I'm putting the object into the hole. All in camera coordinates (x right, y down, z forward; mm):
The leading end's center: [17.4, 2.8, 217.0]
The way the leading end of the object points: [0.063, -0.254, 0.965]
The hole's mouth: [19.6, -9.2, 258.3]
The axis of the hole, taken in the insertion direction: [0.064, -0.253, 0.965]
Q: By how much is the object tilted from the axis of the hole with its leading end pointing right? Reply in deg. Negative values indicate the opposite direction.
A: 0
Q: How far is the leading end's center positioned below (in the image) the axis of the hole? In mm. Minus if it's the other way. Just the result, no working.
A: 1.1
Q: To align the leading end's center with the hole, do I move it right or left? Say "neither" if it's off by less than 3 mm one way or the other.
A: neither
